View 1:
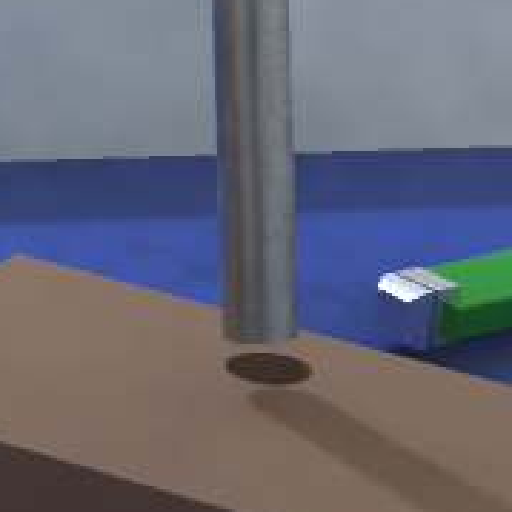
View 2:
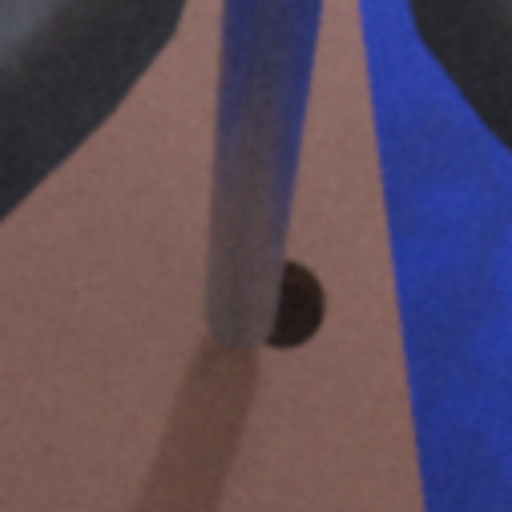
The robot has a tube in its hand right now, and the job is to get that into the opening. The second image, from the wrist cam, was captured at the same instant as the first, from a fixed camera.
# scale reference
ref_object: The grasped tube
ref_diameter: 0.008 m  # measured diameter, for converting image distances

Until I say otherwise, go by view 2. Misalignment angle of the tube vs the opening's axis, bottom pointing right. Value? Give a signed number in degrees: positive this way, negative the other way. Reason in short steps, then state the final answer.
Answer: Bottom at [240, 312]
50 mm back along its center line: [262, 99]
If it were straight, that would be at [226, 204]
The difference has a component of 33.3 px right
At about 11.88 px/mm, that's 33.3 / 11.88 = 2.8 mm
Its top leans asin(2.8 / 50) = 3° that way, so its bottom points left
Final answer: -3

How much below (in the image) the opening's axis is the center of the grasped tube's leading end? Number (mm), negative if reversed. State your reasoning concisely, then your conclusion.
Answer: Bottom at [240, 312], opening at [284, 304]
Gap along the axis ≈ 5.5 mm
Pushed straight in, it lands at [241, 320]
Its miss has a component of 16.8 px down in the image
Scale that way ≈ 9.73 px/mm
Offset = 16.8 / 9.73 = 1.7 mm
Final answer: 1.7

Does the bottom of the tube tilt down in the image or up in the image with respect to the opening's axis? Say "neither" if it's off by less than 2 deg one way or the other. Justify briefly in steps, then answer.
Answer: Bottom at [240, 312]
50 mm back along its center line: [262, 99]
If it were straight, that would be at [226, 204]
The difference has a component of 108.1 px up in the image
At about 12.26 px/mm, that's 108.1 / 12.26 = 8.8 mm
Its top leans asin(8.8 / 50) = 10° that way, so its bottom points down in the image
Final answer: Down
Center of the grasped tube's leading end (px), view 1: [260, 336]
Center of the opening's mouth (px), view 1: [268, 368]
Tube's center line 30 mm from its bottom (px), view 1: [251, 51]
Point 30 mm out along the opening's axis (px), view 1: [293, 99]
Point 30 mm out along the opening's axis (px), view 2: [284, 247]
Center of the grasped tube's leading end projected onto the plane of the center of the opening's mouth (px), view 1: [256, 385]
